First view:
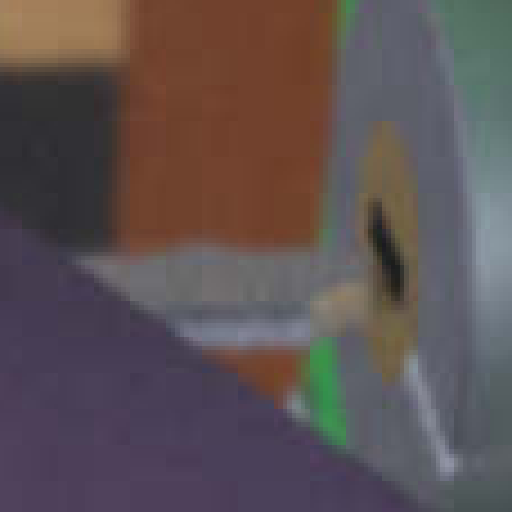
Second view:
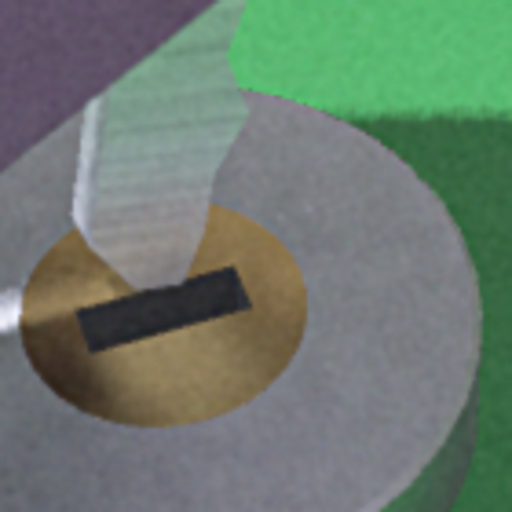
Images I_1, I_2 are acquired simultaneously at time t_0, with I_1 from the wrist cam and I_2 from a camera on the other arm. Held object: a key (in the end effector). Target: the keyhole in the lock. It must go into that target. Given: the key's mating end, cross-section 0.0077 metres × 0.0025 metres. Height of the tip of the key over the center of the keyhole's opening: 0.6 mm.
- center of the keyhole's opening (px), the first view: (387, 252)
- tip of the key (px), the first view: (371, 284)
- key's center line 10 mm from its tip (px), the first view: (187, 291)
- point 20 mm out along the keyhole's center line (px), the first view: (10, 264)
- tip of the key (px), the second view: (150, 271)
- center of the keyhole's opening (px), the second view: (163, 309)
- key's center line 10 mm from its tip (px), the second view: (176, 97)
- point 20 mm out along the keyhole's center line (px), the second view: (128, 9)
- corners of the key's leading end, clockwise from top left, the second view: (118, 258), (163, 251), (182, 283), (137, 290)
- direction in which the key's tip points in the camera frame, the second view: [-0.16, 0.80, 0.58]
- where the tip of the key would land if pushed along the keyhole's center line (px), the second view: (151, 279)
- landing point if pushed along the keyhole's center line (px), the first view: (383, 284)
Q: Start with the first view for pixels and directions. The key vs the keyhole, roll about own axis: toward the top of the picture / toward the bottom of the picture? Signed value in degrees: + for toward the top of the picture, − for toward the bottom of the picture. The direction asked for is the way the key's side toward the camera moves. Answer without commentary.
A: +4
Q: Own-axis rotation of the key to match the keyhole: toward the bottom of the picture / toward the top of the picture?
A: down
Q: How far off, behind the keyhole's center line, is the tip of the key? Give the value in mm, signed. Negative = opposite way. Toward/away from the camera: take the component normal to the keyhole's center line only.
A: +1.1
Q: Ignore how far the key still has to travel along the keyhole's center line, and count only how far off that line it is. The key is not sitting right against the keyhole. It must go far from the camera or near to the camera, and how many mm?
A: Near to the camera, by 1.1 mm.
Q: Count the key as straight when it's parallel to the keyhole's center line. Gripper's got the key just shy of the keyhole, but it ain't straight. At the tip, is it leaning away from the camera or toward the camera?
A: Toward
